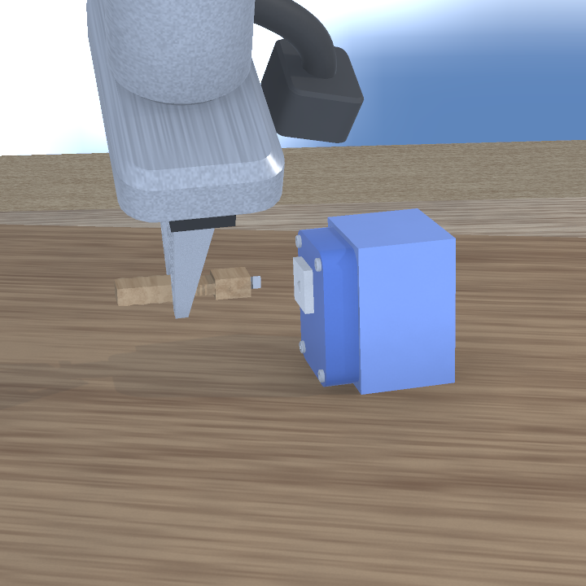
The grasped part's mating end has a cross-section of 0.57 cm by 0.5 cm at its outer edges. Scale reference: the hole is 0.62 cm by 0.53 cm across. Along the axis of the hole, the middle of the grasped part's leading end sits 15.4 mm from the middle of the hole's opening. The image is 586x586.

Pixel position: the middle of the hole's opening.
[299, 285]

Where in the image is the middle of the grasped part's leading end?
[259, 280]

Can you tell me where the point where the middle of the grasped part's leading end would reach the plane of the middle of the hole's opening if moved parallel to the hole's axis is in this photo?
[293, 277]

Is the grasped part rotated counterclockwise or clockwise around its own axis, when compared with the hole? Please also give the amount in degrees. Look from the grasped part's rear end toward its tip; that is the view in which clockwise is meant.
Can't tell exactly from this view: probably between 32 deg clockwise and 5 deg counterclockwise. A closer look or another angle would help.

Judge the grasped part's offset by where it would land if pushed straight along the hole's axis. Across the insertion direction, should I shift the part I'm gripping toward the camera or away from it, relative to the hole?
I should shift it toward the camera.

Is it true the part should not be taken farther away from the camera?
Yes

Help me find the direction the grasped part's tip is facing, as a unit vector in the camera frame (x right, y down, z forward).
[0.97, -0.08, 0.21]

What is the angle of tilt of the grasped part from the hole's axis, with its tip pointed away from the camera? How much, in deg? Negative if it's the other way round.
1

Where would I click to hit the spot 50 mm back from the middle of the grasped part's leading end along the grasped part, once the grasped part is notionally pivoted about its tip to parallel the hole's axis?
[147, 292]

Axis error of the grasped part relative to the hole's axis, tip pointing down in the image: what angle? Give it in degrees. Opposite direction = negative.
1

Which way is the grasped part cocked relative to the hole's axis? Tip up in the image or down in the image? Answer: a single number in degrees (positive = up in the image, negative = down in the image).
-1
